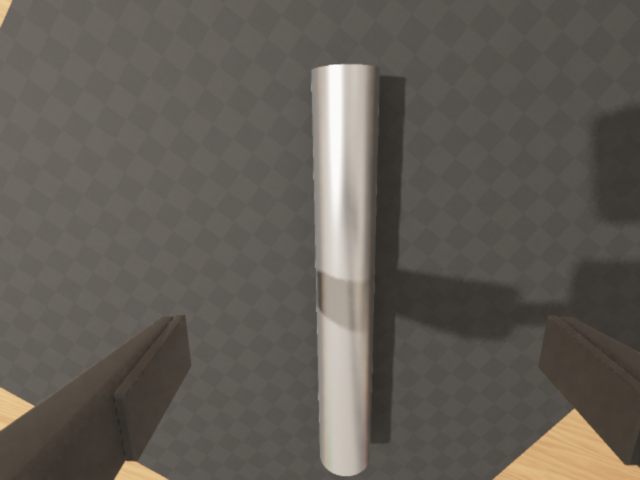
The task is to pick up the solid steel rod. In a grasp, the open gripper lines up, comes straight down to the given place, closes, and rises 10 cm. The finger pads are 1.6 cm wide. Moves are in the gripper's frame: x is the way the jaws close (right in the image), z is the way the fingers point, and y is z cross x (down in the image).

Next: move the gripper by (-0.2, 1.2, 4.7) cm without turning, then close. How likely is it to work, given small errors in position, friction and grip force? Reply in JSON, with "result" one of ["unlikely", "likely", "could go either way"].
{"result": "unlikely"}

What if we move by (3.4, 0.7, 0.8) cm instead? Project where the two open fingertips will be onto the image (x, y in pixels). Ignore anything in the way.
(316, 346) and (639, 347)

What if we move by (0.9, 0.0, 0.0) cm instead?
(222, 342) and (576, 343)

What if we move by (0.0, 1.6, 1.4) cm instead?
(209, 362) and (507, 363)

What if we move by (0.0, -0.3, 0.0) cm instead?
(187, 329) and (543, 329)
